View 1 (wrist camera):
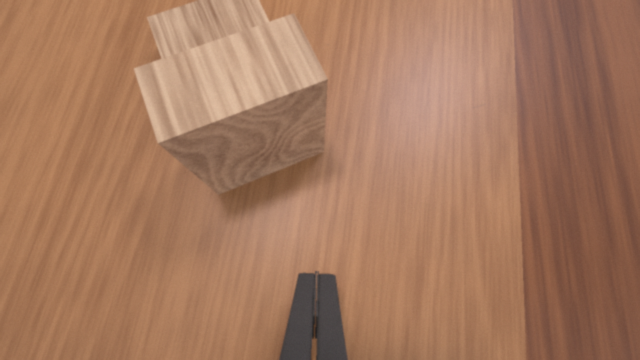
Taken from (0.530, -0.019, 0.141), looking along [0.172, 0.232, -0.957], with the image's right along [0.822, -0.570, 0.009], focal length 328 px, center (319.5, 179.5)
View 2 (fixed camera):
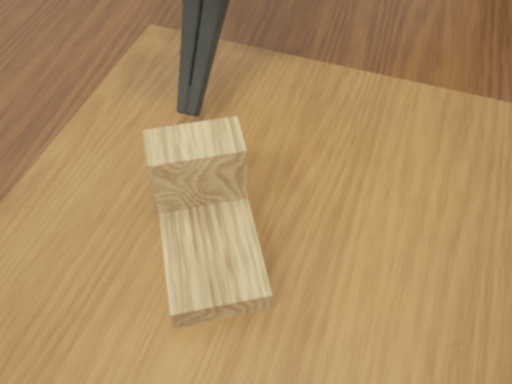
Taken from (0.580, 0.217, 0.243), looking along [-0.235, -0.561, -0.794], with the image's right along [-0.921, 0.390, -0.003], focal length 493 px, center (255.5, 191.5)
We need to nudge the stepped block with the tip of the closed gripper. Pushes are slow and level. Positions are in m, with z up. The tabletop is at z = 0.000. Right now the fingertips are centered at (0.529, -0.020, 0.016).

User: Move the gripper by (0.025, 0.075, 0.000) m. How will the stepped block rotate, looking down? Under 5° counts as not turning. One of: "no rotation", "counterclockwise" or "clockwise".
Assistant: counterclockwise

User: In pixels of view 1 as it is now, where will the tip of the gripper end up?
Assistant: (264, 97)

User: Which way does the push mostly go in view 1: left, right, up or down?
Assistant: up

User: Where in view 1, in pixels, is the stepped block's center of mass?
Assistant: (238, 92)
